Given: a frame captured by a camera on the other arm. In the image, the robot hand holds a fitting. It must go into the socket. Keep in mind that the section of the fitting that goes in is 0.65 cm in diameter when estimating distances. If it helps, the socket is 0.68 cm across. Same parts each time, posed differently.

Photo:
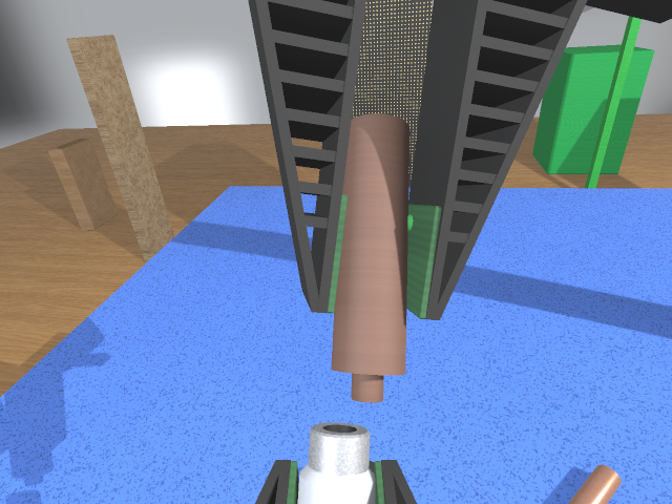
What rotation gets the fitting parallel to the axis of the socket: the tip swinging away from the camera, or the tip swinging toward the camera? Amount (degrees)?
0 degrees
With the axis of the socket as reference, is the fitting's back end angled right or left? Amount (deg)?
0 degrees
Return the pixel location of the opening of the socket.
(340, 428)
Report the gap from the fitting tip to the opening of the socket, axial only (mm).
5 mm

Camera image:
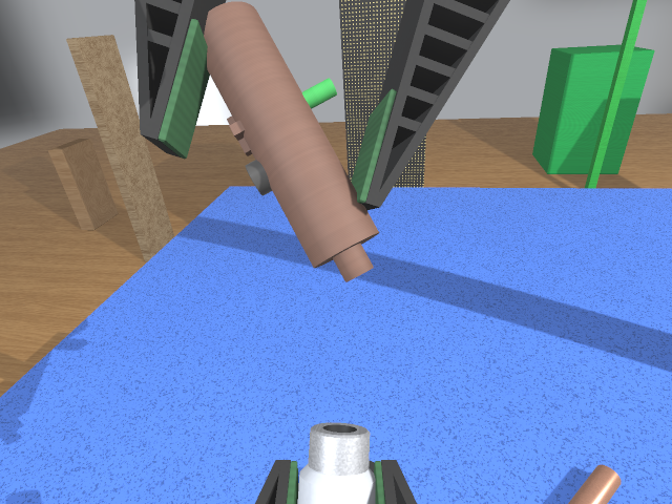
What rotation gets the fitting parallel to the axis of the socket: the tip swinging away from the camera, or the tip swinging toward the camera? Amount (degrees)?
toward, 9 degrees
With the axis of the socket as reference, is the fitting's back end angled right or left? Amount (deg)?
left, 31 degrees
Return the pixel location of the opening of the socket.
(340, 428)
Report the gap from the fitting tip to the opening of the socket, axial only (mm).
30 mm

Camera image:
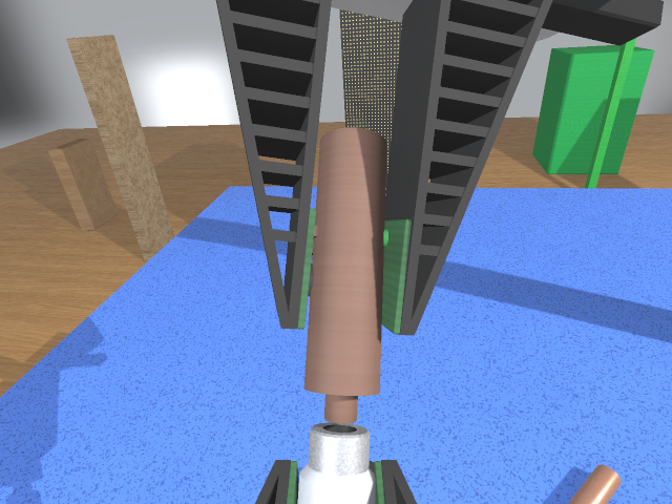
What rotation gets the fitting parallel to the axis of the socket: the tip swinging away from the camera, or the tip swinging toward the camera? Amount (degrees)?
0 degrees
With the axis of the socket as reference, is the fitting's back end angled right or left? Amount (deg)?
0 degrees
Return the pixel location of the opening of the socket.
(340, 428)
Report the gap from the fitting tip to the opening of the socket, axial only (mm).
2 mm

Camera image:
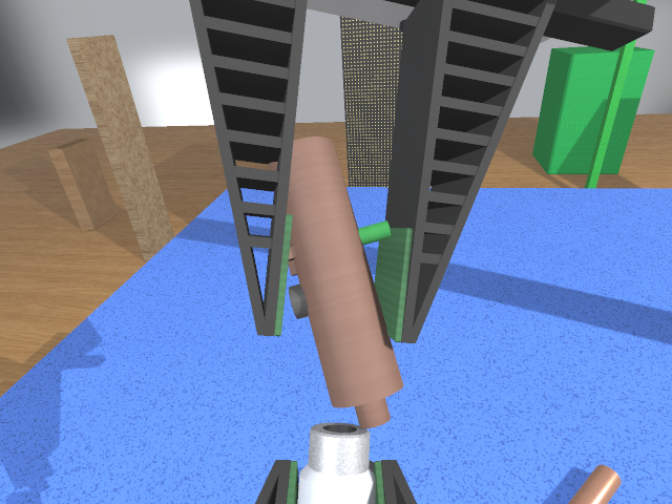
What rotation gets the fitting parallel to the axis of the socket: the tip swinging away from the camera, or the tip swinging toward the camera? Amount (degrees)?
toward, 5 degrees
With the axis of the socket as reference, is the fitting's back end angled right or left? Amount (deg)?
left, 18 degrees
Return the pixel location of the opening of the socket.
(340, 428)
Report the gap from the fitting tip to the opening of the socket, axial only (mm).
1 mm

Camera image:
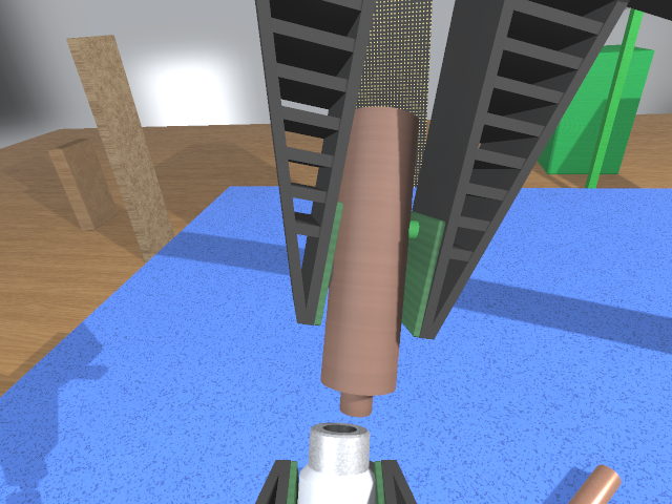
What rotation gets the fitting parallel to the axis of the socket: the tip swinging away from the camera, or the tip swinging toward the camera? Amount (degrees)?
toward, 10 degrees
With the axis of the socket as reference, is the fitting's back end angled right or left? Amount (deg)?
right, 3 degrees
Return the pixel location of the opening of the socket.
(340, 428)
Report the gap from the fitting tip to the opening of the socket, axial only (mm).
3 mm

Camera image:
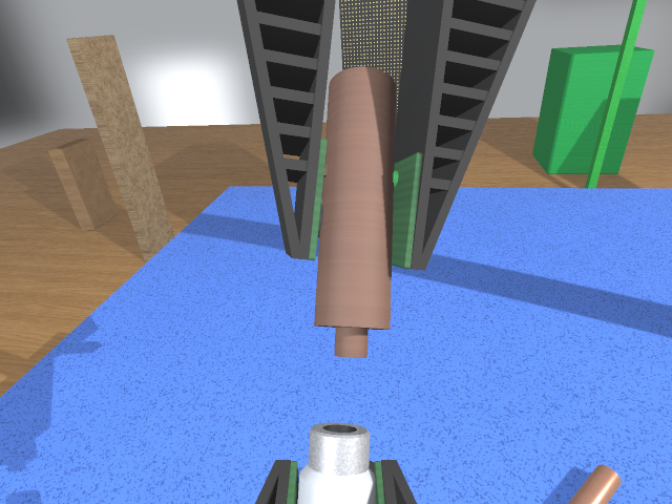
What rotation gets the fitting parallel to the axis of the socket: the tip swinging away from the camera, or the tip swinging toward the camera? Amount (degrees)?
0 degrees
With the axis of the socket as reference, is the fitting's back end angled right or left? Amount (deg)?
0 degrees
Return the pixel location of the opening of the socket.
(340, 428)
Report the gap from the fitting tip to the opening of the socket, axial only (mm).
14 mm

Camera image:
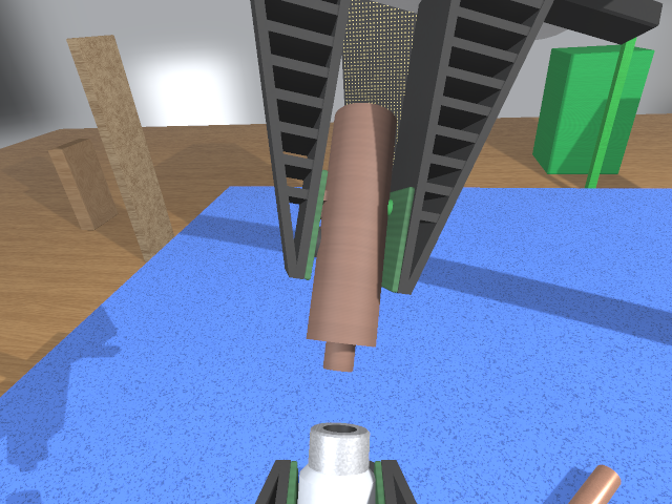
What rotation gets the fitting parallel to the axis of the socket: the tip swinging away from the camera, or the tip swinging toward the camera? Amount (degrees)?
away, 1 degree
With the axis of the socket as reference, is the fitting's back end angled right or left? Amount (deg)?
right, 4 degrees
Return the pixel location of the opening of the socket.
(340, 428)
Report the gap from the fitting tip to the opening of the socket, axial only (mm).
11 mm

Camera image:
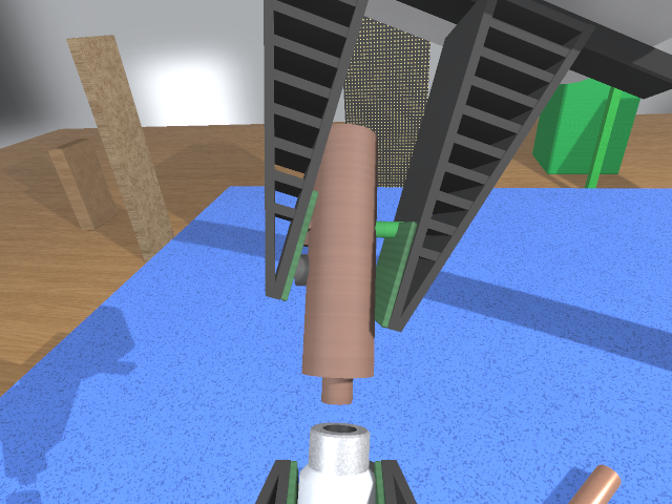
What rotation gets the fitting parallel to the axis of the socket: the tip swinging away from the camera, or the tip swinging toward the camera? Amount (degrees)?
0 degrees
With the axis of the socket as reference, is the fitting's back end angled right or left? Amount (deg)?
left, 1 degree
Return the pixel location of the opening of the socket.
(340, 428)
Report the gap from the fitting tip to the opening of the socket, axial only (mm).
4 mm
